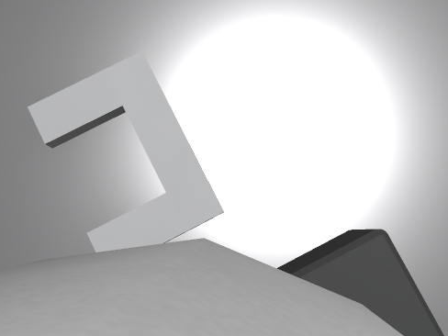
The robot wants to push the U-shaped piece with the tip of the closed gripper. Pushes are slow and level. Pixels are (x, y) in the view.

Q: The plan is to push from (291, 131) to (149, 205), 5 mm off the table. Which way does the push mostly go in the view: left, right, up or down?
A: left

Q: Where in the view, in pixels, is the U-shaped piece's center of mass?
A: (136, 155)

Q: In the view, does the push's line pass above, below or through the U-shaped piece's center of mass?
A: Below it

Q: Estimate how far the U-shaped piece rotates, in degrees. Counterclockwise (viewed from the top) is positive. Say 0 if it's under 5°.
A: -33
